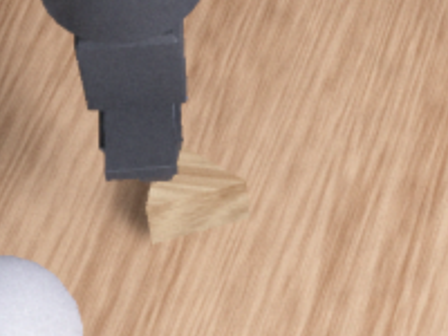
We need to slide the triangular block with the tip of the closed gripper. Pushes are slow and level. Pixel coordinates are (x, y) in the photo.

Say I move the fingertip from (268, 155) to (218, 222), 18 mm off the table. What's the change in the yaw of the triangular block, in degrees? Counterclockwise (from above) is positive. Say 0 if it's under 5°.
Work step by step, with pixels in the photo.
In the photo, it goes mostly down.
The center of mass is at (187, 192).
The push's line passes right of the center of mass.
Pushing down, right of the center of mass, turns it clockwise.
Answer: -50
